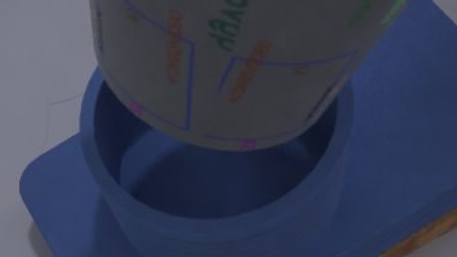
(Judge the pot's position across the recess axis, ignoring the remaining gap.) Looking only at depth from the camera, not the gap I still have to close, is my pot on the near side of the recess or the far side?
It's on the far side.

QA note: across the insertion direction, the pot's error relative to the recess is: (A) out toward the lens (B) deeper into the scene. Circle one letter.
B

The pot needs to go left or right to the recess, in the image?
Left

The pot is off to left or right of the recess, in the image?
Right

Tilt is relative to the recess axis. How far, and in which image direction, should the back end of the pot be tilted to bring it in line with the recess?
19° to the left

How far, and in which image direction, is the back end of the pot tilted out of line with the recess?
19° to the right

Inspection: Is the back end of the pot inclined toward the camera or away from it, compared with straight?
The back end is inclined 4° away from the camera.
